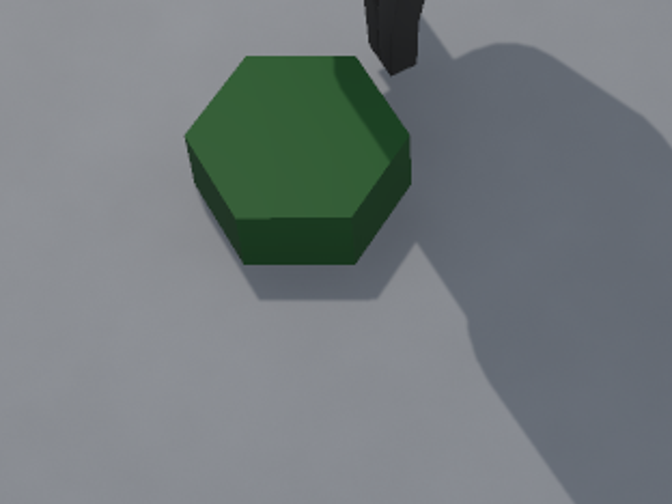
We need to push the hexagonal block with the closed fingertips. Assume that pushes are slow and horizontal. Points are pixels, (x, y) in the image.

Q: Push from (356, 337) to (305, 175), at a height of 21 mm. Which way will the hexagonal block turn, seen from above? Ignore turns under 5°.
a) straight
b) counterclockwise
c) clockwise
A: a
